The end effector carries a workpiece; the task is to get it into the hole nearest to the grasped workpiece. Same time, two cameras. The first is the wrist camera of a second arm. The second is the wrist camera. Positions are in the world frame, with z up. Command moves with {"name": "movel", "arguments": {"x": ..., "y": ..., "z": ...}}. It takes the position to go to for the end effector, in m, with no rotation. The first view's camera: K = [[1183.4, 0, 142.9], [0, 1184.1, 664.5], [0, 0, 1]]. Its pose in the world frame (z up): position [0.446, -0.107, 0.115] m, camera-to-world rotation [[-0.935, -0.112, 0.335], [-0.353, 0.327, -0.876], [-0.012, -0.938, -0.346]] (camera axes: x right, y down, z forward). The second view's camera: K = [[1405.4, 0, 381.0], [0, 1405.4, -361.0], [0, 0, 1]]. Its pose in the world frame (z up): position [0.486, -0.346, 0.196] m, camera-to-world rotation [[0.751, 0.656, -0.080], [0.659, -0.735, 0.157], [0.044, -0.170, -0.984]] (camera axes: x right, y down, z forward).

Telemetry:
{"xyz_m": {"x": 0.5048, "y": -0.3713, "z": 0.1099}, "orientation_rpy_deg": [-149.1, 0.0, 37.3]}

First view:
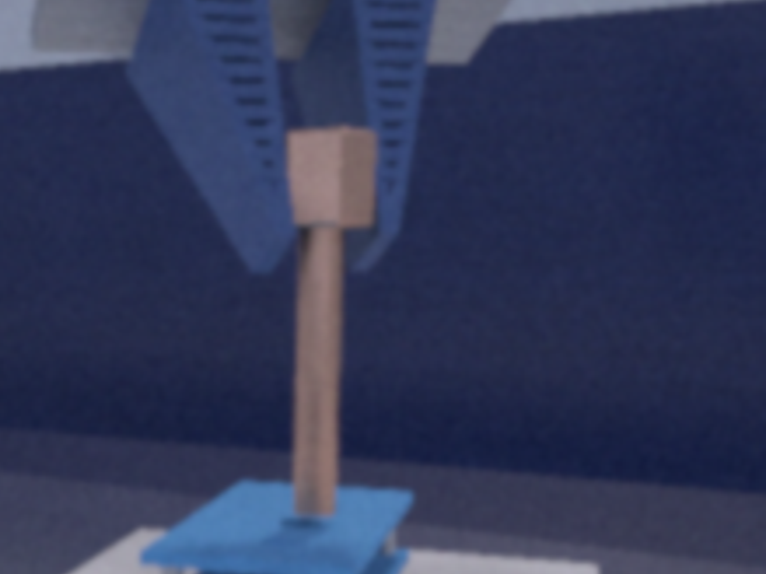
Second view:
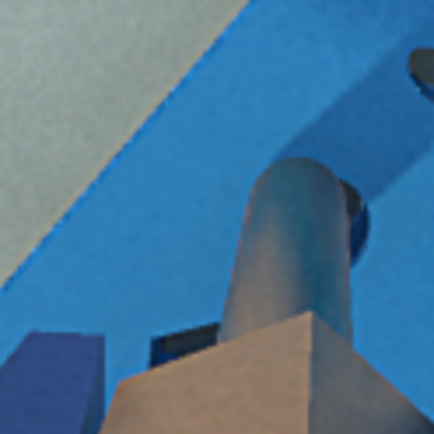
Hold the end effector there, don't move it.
{"name": "movel", "arguments": {"x": 0.5048, "y": -0.3713, "z": 0.1099}}
